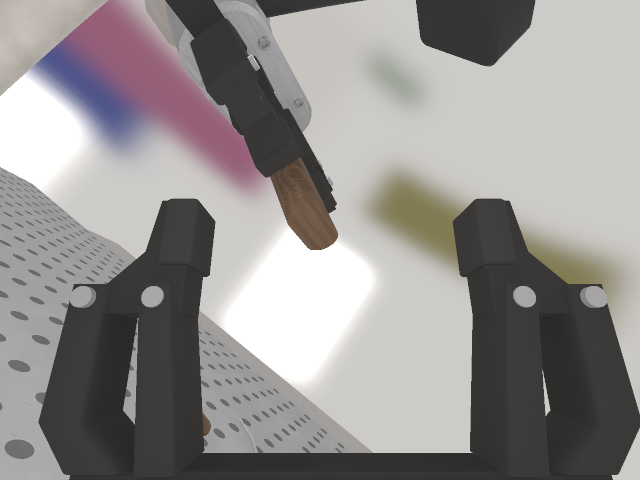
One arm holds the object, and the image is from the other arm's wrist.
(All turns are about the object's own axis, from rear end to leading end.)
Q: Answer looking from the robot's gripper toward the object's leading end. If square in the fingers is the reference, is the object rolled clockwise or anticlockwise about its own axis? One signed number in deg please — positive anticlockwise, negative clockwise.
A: 3

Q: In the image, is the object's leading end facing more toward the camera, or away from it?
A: toward
